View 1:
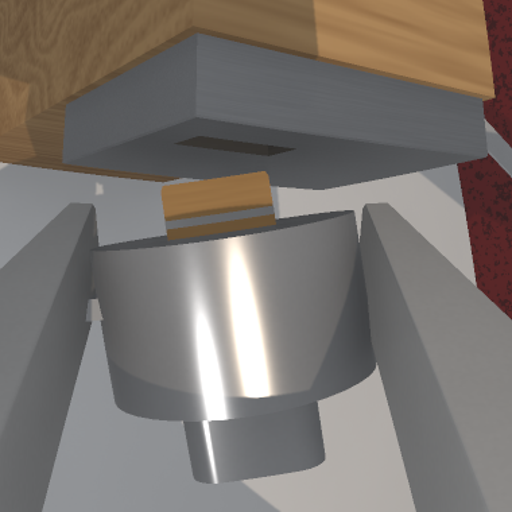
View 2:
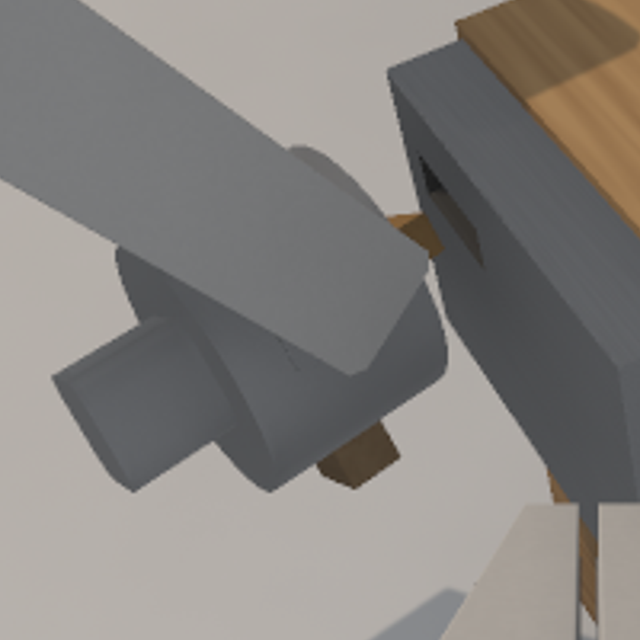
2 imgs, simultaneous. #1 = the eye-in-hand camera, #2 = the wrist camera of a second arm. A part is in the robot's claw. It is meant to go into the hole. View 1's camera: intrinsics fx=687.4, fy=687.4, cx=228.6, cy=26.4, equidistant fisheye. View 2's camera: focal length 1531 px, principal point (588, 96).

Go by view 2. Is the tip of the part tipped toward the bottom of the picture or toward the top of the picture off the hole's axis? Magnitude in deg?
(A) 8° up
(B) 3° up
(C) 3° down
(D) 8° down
A

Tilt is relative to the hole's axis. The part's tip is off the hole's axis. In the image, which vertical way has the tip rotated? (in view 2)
Up

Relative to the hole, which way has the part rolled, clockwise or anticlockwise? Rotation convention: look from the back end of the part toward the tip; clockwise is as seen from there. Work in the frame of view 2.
anticlockwise

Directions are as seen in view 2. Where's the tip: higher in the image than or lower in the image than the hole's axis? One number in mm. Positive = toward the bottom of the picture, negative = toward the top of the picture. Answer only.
+0.5

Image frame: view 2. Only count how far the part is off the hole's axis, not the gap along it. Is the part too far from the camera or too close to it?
Too far from the camera, by 3.6 mm.

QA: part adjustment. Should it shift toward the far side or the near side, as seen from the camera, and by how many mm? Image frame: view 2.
Near side, 3.6 mm

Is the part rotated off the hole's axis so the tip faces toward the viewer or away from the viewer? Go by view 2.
away

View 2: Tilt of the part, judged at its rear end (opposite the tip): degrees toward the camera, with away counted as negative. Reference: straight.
8°
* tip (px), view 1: (214, 179)
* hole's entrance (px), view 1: (236, 146)
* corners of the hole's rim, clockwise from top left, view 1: (179, 143), (200, 137), (290, 149), (267, 155)
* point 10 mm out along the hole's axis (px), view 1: (236, 209)
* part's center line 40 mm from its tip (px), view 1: (251, 419)
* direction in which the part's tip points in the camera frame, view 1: [-0.15, -0.96, 0.24]
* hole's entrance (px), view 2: (451, 211)
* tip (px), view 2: (413, 231)
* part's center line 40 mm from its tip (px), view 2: (146, 398)
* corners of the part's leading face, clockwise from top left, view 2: (384, 216), (424, 212), (444, 248), (402, 250)
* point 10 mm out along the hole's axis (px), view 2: (382, 241)
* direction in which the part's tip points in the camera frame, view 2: [0.76, -0.47, 0.44]
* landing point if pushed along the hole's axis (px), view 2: (447, 217)
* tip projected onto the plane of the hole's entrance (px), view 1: (214, 147)

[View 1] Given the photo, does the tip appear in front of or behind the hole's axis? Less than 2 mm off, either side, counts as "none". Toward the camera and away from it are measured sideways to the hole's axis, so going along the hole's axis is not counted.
none

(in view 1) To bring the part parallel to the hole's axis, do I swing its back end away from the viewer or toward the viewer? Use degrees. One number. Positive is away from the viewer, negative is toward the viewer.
-7
